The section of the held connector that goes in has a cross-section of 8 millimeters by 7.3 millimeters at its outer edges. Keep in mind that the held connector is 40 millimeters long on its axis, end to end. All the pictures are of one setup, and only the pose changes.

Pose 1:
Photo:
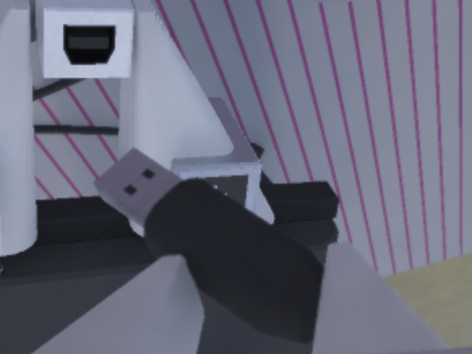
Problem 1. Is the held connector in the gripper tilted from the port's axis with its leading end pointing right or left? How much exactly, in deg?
Left, 30 deg
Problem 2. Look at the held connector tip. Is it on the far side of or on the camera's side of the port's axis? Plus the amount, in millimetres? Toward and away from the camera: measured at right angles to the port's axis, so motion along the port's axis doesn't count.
Far side, 5 mm

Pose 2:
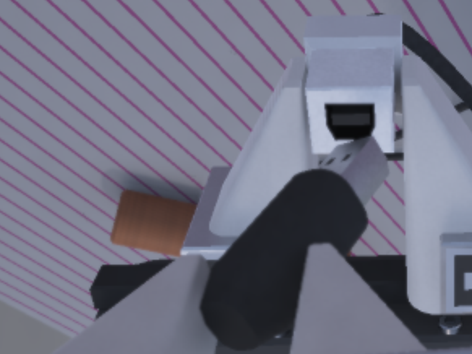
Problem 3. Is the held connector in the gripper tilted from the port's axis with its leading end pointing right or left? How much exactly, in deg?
Right, 25 deg
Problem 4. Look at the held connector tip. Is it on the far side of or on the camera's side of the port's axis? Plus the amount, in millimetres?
Far side, 1 mm

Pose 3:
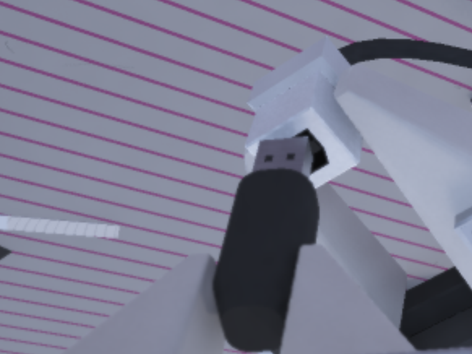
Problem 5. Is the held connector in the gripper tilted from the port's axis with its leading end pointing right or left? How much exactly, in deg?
Left, 2 deg
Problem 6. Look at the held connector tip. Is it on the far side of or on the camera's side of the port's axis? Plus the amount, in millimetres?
Camera's side, 1 mm

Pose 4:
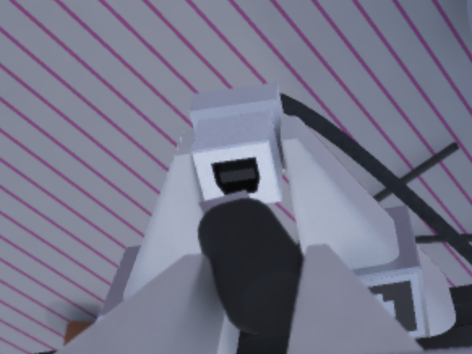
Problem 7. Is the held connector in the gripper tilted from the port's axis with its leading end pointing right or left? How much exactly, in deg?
Left, 11 deg
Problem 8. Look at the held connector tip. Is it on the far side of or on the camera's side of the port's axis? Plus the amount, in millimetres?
Camera's side, 2 mm
